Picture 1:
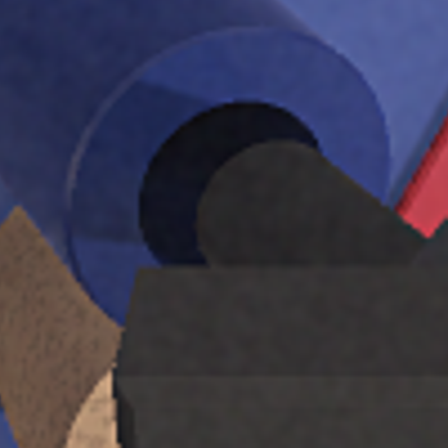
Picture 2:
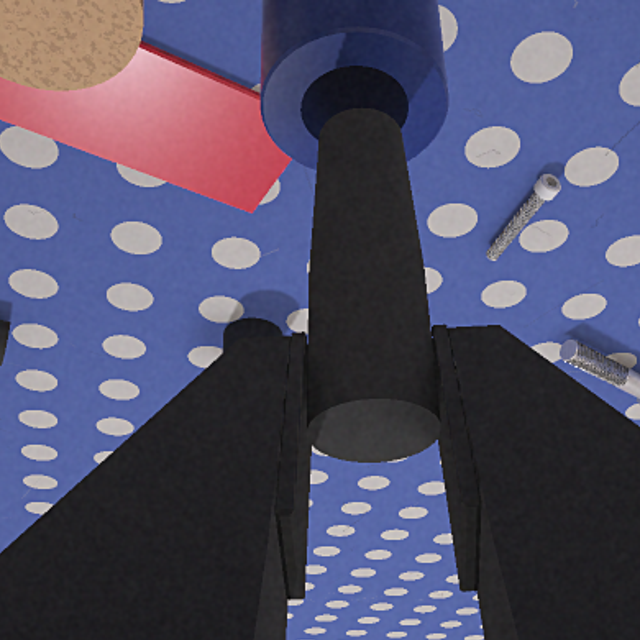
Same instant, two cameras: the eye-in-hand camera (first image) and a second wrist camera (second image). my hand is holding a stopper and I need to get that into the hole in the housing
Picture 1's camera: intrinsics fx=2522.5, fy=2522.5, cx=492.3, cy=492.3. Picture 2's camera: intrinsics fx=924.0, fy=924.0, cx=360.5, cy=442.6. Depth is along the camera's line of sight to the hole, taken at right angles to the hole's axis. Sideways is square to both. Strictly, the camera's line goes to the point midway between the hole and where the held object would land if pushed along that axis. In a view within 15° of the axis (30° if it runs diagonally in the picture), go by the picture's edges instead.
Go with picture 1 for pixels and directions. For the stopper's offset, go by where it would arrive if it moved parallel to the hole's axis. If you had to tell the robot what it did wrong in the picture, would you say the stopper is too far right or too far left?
I'd say it's too far right.
